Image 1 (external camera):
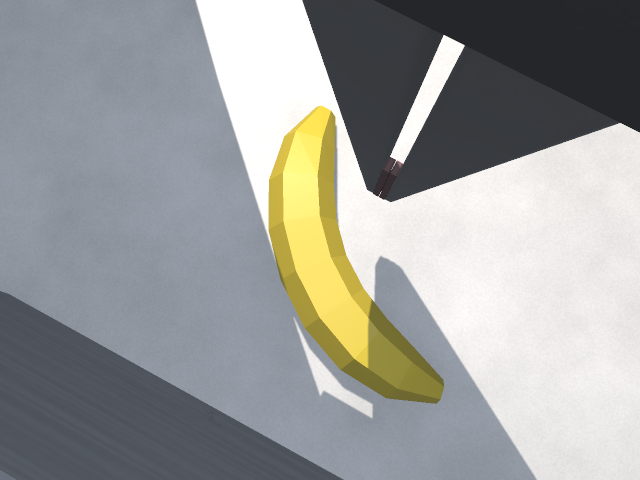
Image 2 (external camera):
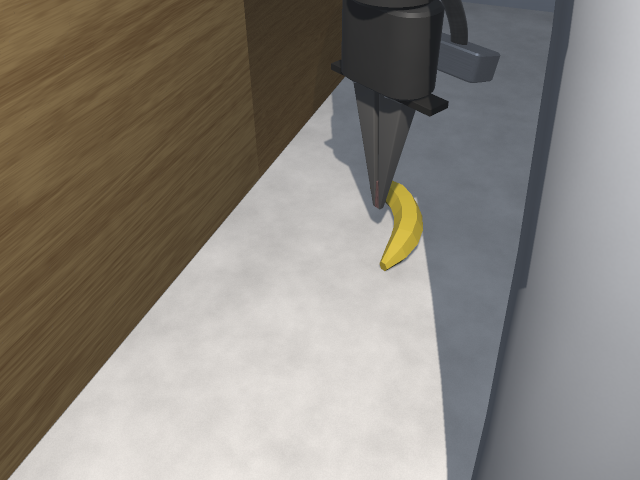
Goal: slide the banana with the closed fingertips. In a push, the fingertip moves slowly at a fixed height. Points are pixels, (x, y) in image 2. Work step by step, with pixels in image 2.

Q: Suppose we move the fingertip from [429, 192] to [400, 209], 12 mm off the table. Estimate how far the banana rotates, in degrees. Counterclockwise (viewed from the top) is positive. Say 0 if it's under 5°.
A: Center of mass: [400, 217]
Looking along the push, its line passes 7 mm right of the center of mass.
Pushing on the right turns it counterclockwise.
Answer: 11
